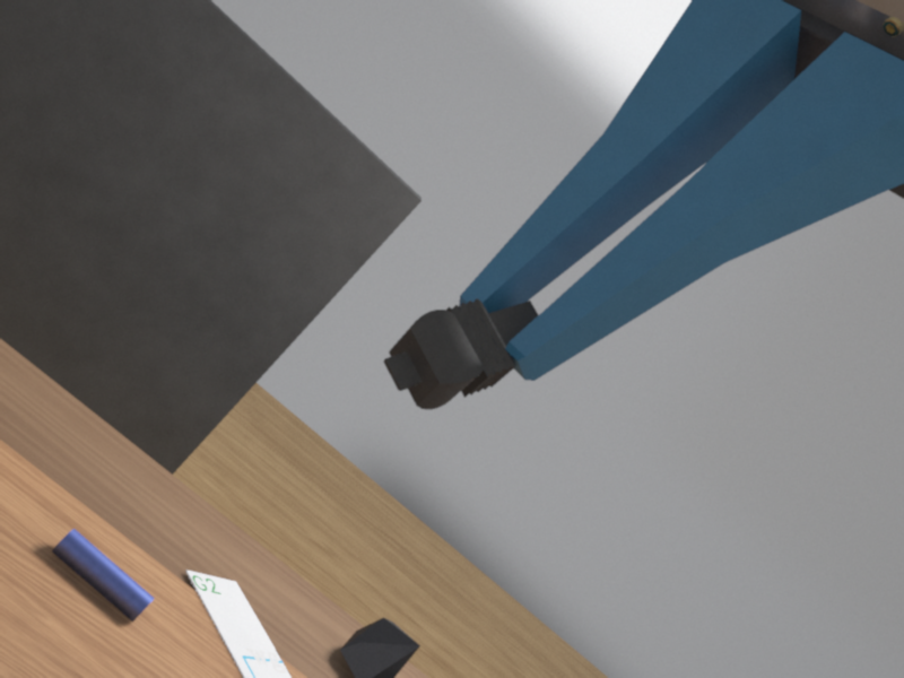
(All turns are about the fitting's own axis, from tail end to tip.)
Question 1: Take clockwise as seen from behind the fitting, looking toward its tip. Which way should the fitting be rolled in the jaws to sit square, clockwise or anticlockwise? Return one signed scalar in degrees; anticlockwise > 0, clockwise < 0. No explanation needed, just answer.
-24

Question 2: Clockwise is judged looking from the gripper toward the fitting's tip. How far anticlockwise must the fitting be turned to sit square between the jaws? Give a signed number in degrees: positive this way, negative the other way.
-24

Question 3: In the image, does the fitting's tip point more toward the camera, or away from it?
toward

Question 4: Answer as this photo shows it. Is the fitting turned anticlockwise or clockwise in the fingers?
clockwise
